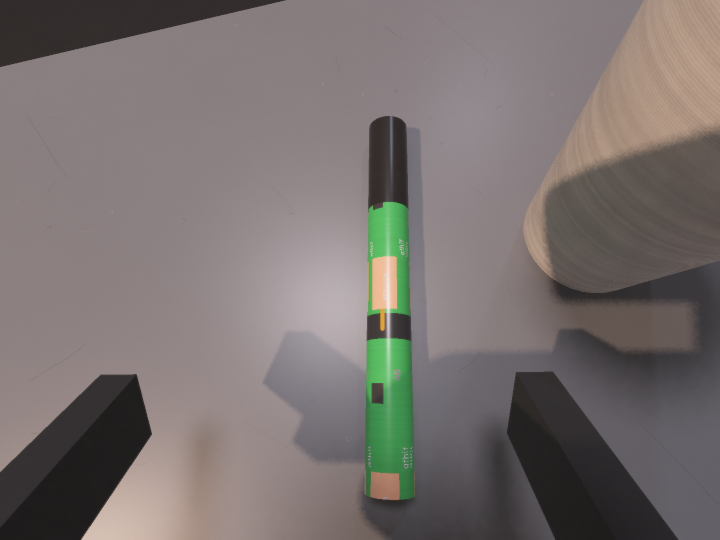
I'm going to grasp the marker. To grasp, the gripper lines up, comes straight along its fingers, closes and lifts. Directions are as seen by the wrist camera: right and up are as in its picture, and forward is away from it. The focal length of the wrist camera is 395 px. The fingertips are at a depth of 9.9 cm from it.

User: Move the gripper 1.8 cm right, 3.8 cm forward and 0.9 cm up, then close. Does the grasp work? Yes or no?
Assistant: Yes

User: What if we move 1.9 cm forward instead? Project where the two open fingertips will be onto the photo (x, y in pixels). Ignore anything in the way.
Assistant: (181, 381) and (485, 379)

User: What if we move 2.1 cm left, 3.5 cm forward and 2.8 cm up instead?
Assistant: (139, 286) and (408, 283)
